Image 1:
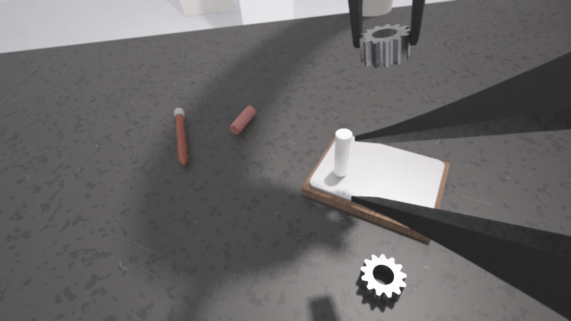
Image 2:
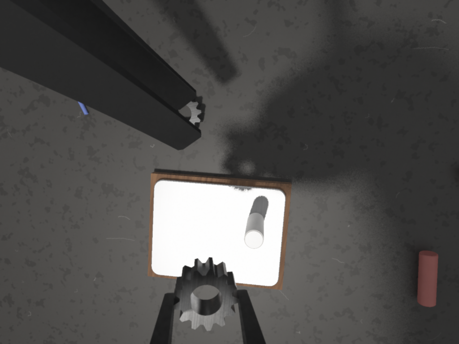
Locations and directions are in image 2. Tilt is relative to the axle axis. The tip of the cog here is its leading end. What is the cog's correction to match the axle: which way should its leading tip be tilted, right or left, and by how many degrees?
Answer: Right, 9.4 degrees
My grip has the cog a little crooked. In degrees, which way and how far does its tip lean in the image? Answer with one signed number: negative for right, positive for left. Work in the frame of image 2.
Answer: 9.4°
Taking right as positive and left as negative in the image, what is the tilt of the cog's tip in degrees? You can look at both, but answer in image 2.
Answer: -9.4°
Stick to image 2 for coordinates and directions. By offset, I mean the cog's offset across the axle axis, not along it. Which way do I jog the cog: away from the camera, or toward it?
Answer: toward
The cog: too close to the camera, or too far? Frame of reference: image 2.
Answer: Too far
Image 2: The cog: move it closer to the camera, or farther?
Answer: Closer
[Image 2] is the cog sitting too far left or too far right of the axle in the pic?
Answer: too far left
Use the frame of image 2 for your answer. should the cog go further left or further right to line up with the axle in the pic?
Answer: further right
